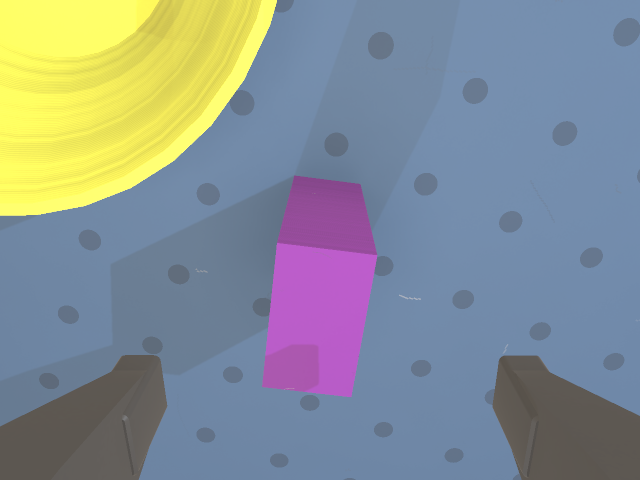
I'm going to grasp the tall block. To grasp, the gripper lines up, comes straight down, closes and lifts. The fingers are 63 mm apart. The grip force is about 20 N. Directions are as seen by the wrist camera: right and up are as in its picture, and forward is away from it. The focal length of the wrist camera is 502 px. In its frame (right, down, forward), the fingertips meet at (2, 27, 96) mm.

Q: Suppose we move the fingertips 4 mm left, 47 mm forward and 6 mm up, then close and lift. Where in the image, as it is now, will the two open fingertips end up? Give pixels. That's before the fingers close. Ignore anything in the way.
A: (200, 312) and (421, 312)

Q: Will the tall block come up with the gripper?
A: Yes.
